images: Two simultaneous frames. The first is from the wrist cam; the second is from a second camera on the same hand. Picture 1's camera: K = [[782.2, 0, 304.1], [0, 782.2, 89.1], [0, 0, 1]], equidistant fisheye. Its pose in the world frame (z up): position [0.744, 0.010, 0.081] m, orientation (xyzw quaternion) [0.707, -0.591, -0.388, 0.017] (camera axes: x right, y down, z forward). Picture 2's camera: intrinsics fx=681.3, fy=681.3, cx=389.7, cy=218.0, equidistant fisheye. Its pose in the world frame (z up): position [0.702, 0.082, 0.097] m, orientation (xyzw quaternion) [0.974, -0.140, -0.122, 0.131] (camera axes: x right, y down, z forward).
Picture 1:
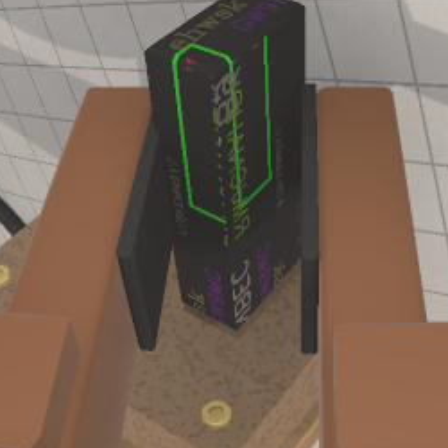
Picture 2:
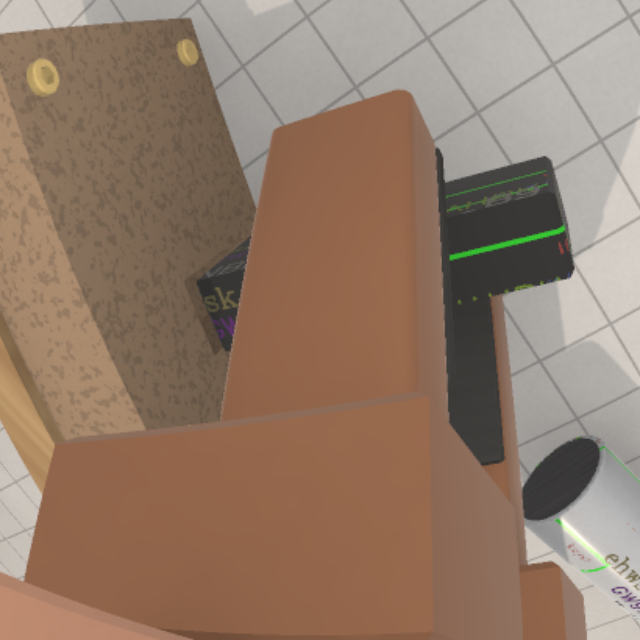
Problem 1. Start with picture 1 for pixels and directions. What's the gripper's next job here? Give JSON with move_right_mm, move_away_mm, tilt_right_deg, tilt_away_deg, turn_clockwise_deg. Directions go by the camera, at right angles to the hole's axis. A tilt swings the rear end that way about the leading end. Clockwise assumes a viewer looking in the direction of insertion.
{"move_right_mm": 0.2, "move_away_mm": 0.2, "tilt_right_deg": 0, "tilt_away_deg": 0, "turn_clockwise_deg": 0}
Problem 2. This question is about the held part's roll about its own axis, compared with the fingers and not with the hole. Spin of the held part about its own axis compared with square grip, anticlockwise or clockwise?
clockwise
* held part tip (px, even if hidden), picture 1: (245, 279)
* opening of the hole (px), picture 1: (246, 283)
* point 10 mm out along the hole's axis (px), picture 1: (243, 238)
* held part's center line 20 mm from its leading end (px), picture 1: (237, 181)
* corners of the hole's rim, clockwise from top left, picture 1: (253, 233), (308, 259), (239, 339), (181, 308)
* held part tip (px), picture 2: (236, 289)
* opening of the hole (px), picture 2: (229, 290)
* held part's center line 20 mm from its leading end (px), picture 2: (371, 257)
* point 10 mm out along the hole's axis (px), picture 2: (293, 275)
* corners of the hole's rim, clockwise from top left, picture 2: (183, 281), (243, 233), (267, 298), (214, 356)
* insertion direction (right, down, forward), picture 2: [-0.93, 0.24, 0.28]
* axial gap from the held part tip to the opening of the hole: 1.2 mm
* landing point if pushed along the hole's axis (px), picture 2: (228, 291)
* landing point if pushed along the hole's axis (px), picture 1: (245, 285)
